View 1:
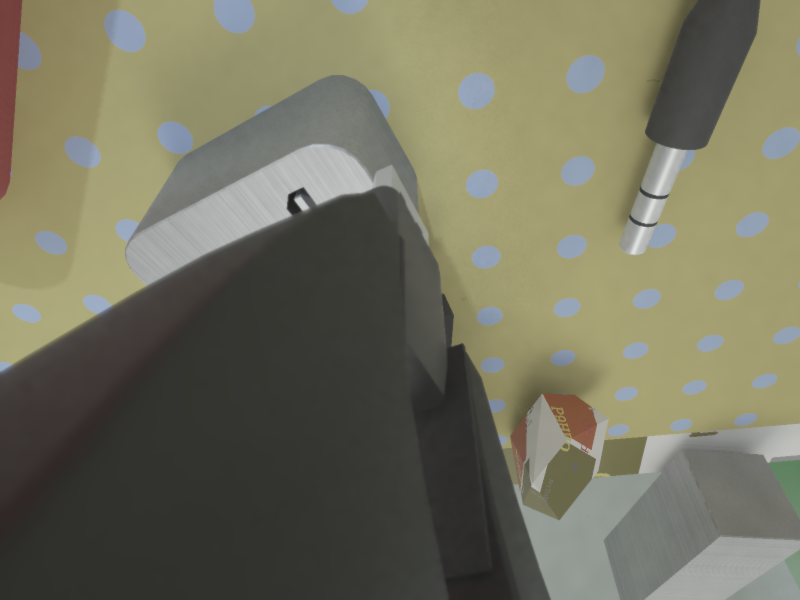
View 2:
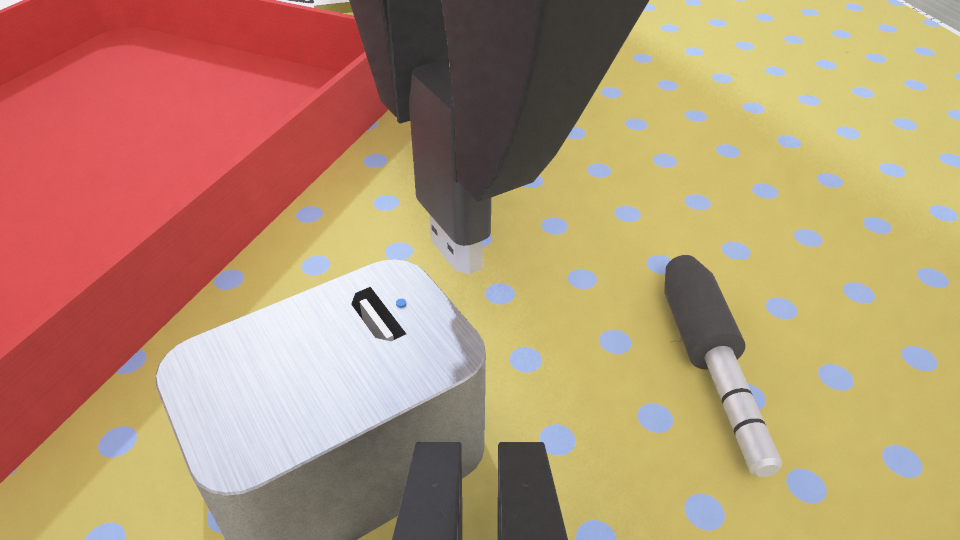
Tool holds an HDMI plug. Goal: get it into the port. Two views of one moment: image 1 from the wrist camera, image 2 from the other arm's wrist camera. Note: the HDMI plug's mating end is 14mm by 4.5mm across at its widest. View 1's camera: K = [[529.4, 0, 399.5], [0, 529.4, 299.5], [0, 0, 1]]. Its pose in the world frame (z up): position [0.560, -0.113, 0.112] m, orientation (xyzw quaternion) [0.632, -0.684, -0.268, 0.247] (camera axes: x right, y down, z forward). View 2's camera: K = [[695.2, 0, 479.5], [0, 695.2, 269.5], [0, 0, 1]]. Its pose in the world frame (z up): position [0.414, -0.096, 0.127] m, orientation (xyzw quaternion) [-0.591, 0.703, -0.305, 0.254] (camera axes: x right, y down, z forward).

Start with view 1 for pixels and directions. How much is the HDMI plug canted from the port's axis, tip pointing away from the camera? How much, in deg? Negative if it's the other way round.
0

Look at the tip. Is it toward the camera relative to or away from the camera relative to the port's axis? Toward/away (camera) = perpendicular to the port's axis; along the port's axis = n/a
Toward

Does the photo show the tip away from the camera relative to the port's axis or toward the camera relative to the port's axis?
Toward

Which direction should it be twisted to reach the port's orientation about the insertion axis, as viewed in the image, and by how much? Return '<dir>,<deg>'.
counterclockwise,2

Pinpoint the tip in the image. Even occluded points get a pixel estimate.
[398, 204]

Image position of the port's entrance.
[314, 224]

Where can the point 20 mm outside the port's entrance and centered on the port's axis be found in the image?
[299, 297]

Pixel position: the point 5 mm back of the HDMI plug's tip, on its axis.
[398, 222]

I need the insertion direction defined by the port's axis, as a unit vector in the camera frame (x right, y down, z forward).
[0.00, -0.68, 0.73]

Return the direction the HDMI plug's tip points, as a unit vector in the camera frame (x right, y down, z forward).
[0.00, -0.68, 0.73]

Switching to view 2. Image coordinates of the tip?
[453, 252]

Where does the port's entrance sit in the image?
[375, 315]

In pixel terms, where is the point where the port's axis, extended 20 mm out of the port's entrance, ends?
[363, 233]

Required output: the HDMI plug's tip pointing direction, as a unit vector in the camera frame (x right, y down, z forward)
[0.00, 0.73, 0.68]

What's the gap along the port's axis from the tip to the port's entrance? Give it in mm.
6.9 mm

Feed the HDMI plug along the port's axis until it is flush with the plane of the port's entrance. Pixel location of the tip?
[454, 278]

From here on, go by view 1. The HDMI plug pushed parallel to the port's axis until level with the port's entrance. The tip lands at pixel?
[398, 182]

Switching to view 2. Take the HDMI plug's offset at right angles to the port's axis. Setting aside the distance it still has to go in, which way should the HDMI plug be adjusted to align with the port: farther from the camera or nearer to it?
Nearer

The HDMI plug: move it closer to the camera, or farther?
Closer
